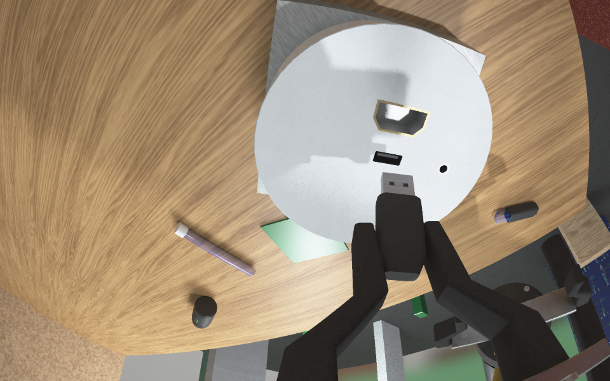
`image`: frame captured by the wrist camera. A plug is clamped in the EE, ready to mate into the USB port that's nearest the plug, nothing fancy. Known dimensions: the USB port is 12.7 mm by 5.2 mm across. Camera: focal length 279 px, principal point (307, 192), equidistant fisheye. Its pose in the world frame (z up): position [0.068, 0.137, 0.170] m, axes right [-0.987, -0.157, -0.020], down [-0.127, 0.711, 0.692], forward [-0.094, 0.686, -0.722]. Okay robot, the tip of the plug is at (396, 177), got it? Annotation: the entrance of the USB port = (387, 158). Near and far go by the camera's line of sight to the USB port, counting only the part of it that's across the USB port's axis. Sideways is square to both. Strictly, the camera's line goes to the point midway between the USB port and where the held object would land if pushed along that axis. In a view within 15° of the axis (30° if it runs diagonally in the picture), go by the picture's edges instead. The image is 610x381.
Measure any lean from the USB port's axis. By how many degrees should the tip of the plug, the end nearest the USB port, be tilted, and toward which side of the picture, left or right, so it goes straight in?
15° to the left

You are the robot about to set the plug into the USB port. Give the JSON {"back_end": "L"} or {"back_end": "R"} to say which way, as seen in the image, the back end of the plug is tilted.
{"back_end": "L"}

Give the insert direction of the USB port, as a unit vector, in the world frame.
[0.00, 0.13, -0.99]

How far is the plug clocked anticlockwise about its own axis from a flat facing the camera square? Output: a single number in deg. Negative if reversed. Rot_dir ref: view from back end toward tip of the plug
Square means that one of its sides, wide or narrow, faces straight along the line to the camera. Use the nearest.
-15

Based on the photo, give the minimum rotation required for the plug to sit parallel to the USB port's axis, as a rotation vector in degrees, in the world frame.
[14, -7, -1]

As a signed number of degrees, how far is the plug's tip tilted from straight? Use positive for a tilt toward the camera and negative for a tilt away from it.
+6°

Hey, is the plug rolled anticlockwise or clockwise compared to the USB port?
anticlockwise

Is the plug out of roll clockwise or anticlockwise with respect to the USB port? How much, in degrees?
anticlockwise, 9 deg
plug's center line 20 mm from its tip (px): (399, 219)
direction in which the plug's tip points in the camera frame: [0.16, -0.75, 0.64]
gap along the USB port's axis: 15 mm
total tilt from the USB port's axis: 16 deg
